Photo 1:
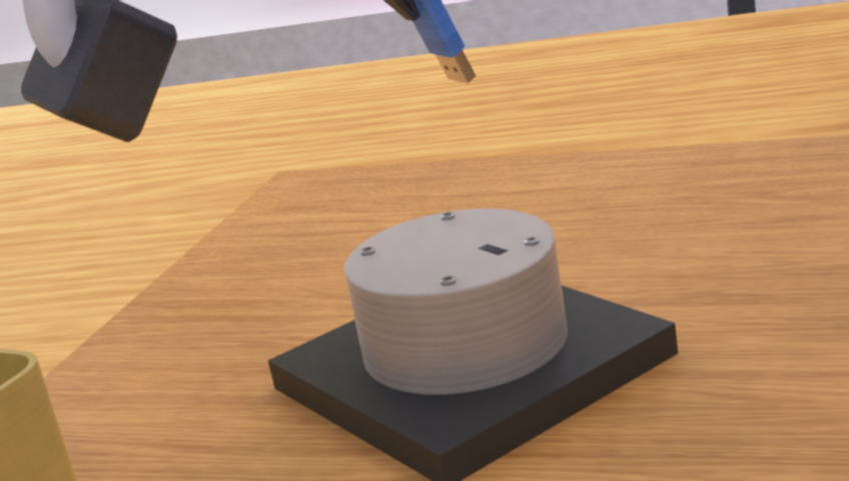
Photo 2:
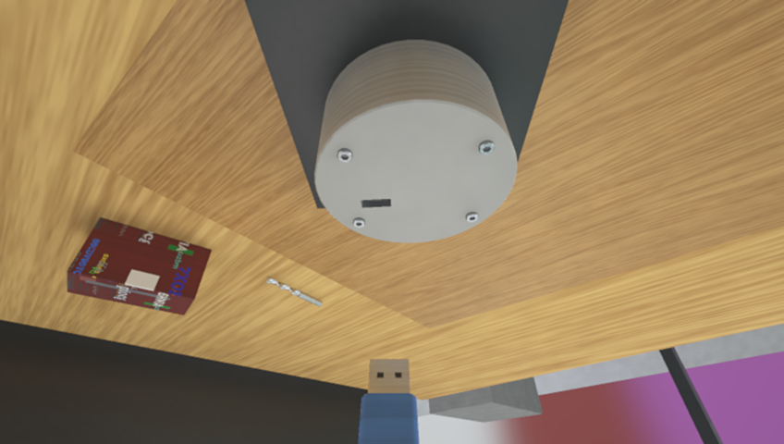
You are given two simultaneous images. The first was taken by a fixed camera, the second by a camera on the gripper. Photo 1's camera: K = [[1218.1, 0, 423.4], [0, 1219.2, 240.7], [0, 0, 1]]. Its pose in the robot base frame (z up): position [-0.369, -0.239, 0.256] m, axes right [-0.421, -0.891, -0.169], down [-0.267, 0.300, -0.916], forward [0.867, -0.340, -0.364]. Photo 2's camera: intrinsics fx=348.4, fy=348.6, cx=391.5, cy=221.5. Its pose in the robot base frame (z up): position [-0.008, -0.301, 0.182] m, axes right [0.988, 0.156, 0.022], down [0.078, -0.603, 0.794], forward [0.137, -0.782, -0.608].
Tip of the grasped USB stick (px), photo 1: [462, 78]
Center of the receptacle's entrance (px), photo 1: [492, 249]
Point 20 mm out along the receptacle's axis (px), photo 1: [484, 198]
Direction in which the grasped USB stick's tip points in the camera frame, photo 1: [0.44, 0.73, 0.53]
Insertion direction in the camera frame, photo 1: [0.17, 0.92, 0.36]
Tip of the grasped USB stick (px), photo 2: [389, 363]
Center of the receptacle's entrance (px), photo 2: [376, 203]
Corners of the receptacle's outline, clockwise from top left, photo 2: [360, 200], [390, 198], [391, 206], [361, 207]
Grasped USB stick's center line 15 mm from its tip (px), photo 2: [389, 410]
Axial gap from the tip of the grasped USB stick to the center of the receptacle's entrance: 63.7 mm
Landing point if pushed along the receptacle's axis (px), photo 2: [386, 206]
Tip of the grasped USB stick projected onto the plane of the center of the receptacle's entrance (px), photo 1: [489, 245]
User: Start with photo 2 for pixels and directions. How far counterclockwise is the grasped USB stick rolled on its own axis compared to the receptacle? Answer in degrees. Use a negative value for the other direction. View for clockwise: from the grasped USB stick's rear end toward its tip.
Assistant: -3
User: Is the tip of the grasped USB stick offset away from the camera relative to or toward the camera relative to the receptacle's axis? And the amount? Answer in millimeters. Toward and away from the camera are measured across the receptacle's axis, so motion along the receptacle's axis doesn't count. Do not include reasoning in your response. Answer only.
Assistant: 1.8 mm away
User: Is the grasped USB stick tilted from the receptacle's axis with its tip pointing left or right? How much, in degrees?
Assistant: 2° right
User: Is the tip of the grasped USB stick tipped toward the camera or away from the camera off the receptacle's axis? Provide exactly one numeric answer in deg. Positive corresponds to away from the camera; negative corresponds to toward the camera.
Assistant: 21
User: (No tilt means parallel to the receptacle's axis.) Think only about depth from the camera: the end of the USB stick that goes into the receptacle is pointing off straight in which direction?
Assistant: Away from the camera
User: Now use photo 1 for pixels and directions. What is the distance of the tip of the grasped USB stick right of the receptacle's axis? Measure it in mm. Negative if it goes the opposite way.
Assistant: -0.9
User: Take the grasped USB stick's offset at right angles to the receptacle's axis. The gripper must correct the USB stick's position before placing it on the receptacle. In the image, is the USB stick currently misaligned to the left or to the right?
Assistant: To the left
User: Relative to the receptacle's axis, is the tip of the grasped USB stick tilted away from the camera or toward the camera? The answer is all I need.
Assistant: Away
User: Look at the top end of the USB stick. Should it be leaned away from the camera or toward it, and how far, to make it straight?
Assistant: Away from the camera, 13 degrees
